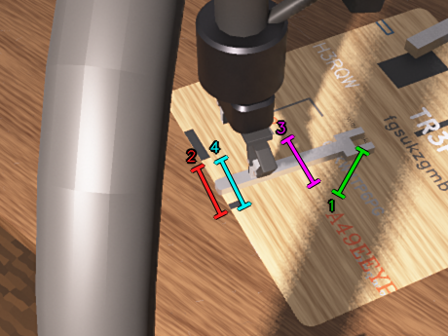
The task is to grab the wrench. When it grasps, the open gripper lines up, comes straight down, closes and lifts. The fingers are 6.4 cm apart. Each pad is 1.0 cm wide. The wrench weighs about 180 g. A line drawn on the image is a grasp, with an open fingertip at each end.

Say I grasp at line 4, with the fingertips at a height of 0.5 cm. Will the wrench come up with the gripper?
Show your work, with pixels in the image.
Open fingertips: [221, 160] and [244, 206]
Way in: clear.
The fingers overlap it by 0.3 cm from their tips.
Width at the pads: 1.4 cm
Once gripped, the pads press on it head-on.
Weight: about 180 g
Center of mass: [300, 161], 7.6 cm horizontally from the middle of where it's gripped
The pads can hold that.
Answer: Yes.
